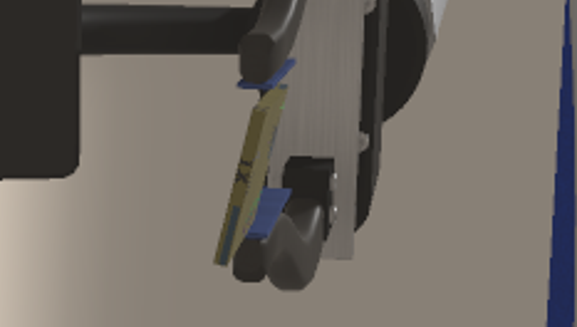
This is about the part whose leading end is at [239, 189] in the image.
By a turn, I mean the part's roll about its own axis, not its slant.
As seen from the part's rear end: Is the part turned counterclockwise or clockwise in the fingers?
Counterclockwise
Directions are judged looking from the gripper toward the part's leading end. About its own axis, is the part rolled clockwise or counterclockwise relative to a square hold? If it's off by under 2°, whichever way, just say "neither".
Counterclockwise
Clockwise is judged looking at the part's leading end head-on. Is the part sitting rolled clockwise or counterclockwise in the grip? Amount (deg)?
12° clockwise
